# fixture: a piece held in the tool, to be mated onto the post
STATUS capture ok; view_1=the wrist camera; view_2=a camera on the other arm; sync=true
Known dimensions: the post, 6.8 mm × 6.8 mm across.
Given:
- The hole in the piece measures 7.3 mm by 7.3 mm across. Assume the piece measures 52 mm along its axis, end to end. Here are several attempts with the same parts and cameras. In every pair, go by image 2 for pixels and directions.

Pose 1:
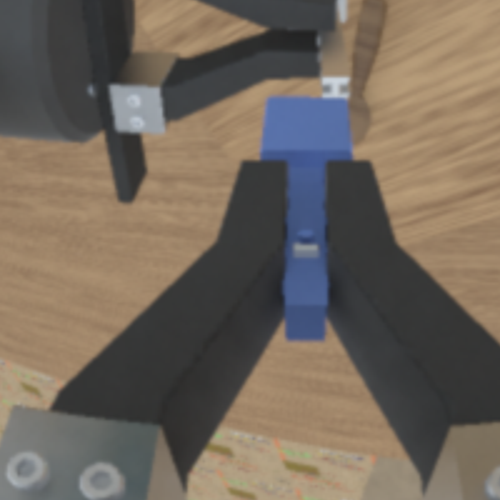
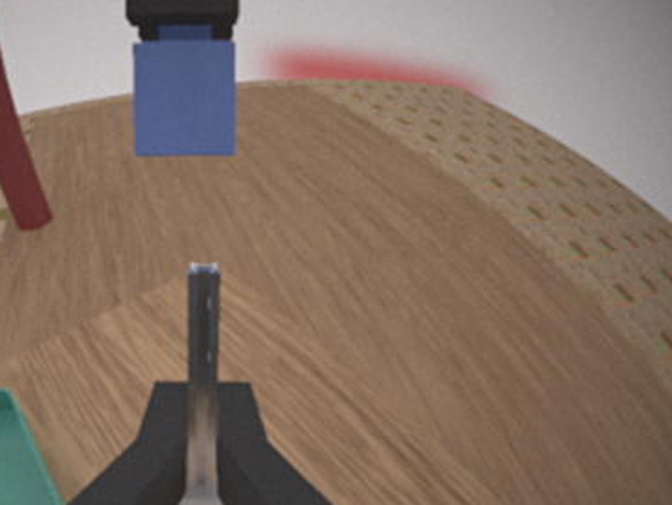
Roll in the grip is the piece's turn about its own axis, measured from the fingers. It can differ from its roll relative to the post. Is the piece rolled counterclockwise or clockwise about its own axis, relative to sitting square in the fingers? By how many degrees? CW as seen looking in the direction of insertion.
0 degrees
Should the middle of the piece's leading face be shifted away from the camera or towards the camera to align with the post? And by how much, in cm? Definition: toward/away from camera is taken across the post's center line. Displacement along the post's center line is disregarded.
0.8 cm away
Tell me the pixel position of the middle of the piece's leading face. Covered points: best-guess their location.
(186, 154)
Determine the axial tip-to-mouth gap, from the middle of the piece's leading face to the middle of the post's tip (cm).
2.3

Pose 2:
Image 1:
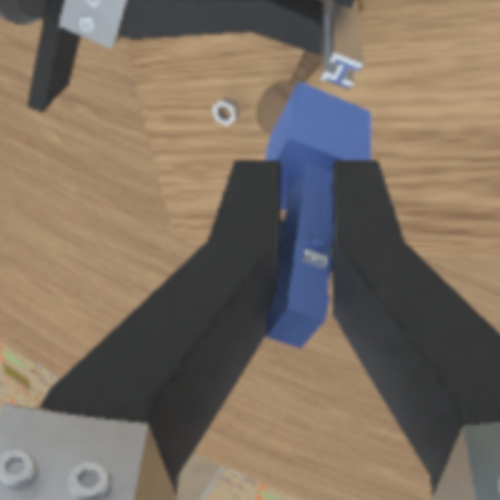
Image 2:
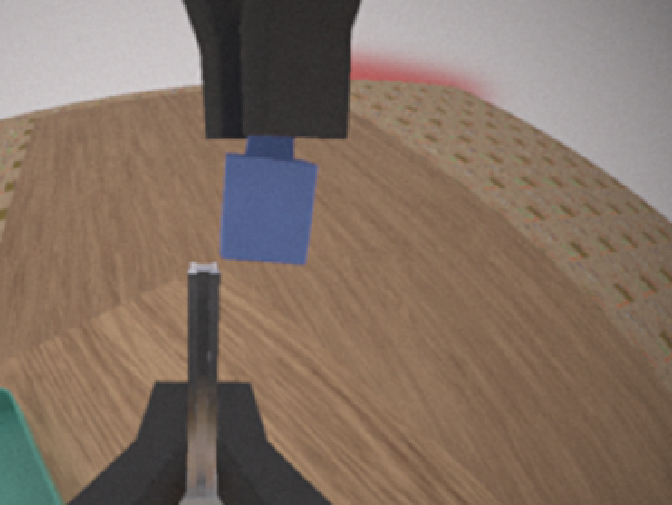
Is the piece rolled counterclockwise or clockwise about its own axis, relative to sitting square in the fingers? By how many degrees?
24 degrees clockwise
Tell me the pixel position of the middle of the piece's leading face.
(260, 251)
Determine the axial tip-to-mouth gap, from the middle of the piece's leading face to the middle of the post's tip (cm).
0.3
